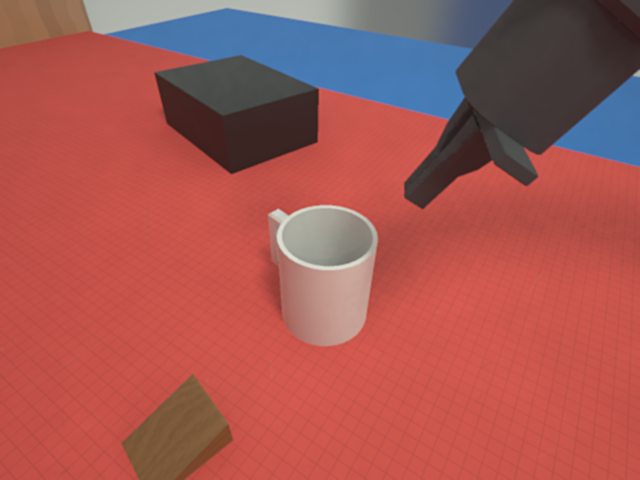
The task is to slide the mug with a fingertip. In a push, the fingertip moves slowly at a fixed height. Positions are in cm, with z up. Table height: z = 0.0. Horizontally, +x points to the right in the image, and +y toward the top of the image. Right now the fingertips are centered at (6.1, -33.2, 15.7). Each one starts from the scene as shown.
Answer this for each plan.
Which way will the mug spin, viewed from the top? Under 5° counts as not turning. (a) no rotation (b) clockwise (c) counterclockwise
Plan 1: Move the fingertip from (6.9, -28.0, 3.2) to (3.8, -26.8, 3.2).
c
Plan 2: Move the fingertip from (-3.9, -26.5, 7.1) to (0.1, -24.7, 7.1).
b
